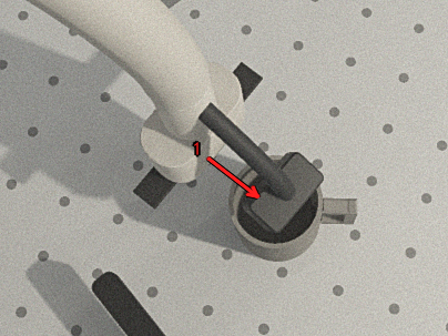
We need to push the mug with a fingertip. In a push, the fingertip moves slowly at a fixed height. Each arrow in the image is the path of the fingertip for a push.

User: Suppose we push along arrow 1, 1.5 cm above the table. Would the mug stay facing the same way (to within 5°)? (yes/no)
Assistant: yes
